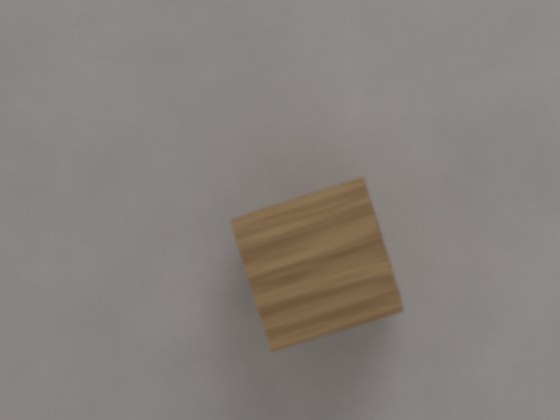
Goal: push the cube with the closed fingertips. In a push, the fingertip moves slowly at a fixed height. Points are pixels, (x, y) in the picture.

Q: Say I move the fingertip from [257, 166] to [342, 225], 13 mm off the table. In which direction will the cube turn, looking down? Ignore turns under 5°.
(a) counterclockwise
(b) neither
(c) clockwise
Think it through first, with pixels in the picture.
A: In the picture, it goes mostly right.
The center of mass is at [320, 258].
The push's line passes above the center of mass.
Pushing right, above the center of mass, turns it clockwise.
Answer: c
